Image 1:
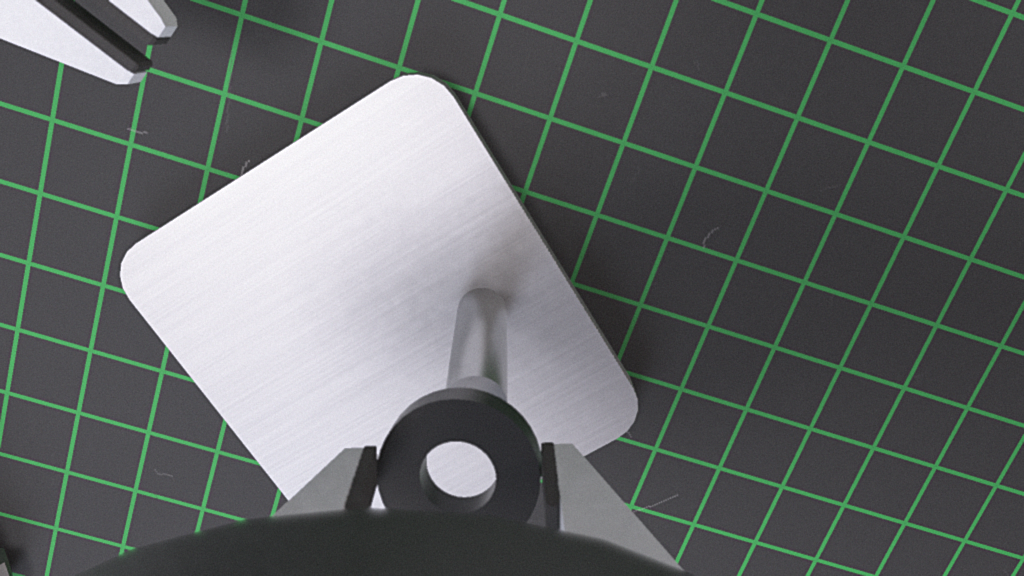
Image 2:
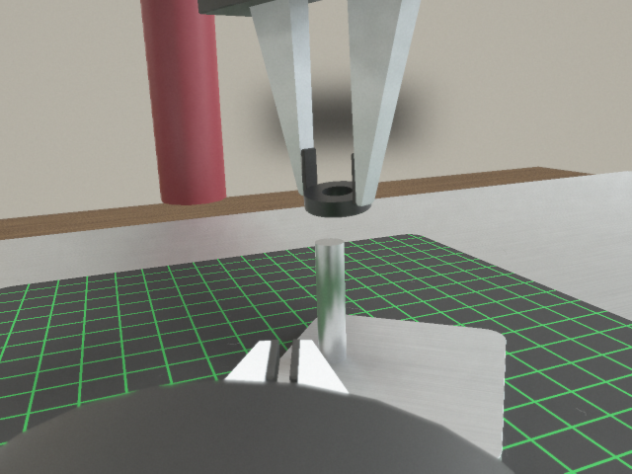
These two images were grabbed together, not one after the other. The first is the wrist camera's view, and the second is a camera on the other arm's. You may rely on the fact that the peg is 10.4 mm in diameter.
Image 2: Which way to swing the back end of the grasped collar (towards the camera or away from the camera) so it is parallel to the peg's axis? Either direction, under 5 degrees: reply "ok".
away

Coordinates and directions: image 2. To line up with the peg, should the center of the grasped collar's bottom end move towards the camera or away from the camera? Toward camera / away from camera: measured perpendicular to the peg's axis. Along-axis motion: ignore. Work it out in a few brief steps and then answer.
Image 2: leading end at (338, 206), peg at (329, 241)
Image 1: leading end at (463, 462), peg at (475, 405)
Let g be the gap along the axis, d the offset away from image 2's camera, and s the offset to the right in image 2
s ≈ 3.4 mm
In image 2 it looks 12.4 mm out along the axis: 0.97 g + 0.26 d = 12.4
In image 1 it looks -1.2 mm across the axis (right is positive): 0.81 d - 0.59 s = -1.2
Solving: g = 12.5 mm, d = 1.0 mm
Answer: towards

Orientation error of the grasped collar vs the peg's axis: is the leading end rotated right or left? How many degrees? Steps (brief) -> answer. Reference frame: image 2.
Leading end at (338, 206)
10 mm back along its center line: (336, 178)
If it were straight, that would be at (337, 177)
The difference has a component of 1.0 px left
At about 2.91 px/mm, that's 1.0 / 2.91 = 0.3 mm
Its back end leans asin(0.3 / 10) = 2° that way, so its leading end points right
Answer: 2 degrees right

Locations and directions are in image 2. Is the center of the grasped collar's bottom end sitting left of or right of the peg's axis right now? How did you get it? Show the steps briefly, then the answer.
Leading end at (338, 206), peg at (329, 241)
Gap along the axis ≈ 12.6 mm
Pushed straight on, it lands at (339, 240)
Its miss has a component of 9.6 px right
Scale that way ≈ 2.82 px/mm
Offset = 9.6 / 2.82 = 3.4 mm
Answer: right

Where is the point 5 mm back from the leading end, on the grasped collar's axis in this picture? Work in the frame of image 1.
(458, 476)

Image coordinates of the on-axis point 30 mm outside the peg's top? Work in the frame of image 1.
(467, 508)

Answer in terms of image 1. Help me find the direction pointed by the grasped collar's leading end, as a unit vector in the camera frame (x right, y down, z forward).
[0.08, -0.20, 0.98]

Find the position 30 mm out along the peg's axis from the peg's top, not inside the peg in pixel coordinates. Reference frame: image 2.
(327, 156)

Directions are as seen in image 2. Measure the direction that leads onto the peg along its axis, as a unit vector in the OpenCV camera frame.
[0.03, 0.97, 0.26]

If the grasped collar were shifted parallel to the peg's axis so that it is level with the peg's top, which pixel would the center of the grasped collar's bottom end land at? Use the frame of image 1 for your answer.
(466, 423)

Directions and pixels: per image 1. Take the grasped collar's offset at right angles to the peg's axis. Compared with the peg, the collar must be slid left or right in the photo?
Right

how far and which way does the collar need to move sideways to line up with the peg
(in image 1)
1.2 mm right
